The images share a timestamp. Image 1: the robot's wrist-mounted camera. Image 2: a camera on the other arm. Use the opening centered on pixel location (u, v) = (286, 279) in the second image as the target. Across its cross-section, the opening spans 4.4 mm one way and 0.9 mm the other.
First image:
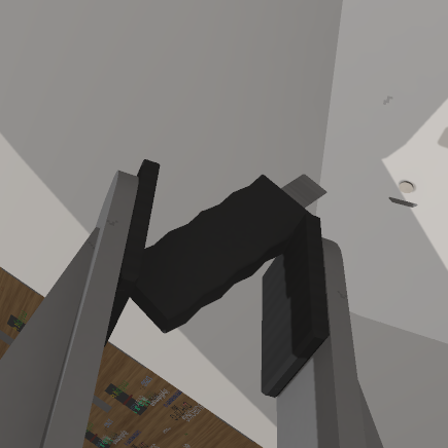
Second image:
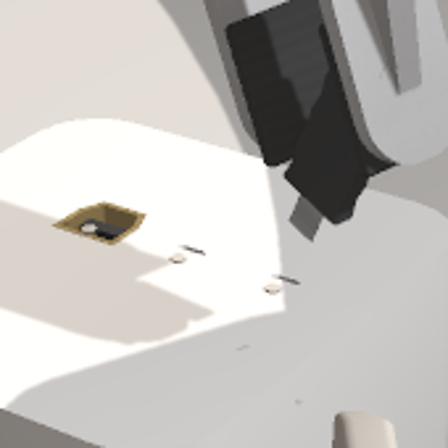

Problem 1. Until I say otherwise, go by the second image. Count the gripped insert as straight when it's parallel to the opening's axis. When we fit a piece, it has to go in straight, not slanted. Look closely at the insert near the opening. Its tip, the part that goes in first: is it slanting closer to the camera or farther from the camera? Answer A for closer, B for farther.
B

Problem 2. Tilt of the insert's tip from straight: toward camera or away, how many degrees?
Away, 14°

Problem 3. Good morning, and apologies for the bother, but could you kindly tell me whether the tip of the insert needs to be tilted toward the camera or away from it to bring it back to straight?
Toward

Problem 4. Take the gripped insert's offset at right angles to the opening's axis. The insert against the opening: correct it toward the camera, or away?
away

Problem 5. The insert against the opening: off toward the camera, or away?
toward the camera

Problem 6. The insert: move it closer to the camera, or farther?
Farther

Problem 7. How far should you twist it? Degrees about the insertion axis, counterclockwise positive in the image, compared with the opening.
+10

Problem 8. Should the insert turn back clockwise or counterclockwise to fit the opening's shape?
counterclockwise

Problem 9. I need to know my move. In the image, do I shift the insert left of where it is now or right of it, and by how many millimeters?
Left of it, 1.9 mm

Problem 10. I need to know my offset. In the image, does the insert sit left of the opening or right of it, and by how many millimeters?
Right of it, 1.9 mm

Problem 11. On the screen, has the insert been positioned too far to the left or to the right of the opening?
It has been positioned too far to the right.

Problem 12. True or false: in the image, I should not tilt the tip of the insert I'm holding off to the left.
True

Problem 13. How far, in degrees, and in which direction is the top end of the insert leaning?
18° to the right

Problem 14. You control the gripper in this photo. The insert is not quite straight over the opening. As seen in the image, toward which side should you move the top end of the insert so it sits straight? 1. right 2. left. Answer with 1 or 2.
2
